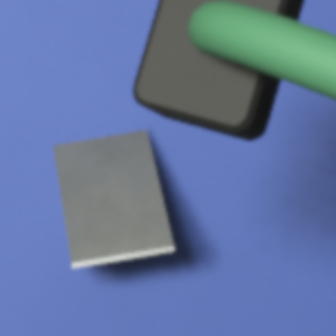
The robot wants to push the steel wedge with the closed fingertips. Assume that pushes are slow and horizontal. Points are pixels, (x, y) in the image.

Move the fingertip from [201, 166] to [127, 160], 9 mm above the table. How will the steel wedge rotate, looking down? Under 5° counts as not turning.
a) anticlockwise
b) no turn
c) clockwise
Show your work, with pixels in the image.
In the image, it goes mostly left.
The center of mass is at [113, 211].
The push's line passes above the center of mass.
Pushing left, above the center of mass, turns it counterclockwise.
Answer: a
